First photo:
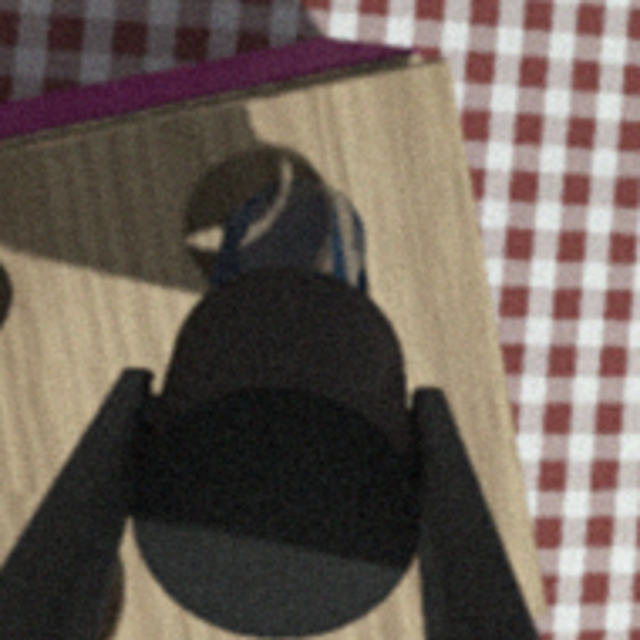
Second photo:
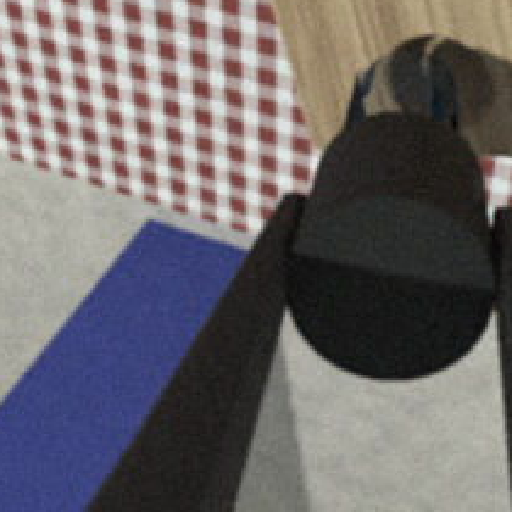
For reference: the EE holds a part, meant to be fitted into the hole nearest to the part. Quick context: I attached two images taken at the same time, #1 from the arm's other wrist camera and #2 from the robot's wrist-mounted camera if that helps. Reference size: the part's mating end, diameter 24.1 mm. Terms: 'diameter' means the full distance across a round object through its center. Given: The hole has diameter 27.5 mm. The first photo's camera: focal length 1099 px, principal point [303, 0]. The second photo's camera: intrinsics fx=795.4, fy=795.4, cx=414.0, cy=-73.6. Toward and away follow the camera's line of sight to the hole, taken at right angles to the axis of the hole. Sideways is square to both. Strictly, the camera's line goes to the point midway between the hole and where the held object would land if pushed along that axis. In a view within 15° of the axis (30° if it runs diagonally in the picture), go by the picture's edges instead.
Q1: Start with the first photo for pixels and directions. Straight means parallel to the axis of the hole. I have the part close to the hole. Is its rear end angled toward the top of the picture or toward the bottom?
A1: Bottom

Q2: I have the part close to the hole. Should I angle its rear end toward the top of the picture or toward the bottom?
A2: Top

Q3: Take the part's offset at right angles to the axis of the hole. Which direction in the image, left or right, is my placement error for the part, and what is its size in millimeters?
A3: Right, 5.6 mm

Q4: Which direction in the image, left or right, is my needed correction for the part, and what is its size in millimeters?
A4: Left, 5.6 mm

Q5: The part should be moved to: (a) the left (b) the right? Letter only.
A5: a

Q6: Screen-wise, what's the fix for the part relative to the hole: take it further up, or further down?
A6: Take it further up on the screen.

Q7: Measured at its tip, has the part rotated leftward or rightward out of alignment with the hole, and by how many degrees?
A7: Rightward, 15°

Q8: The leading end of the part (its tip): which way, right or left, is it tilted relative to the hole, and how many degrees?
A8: Right, 15°
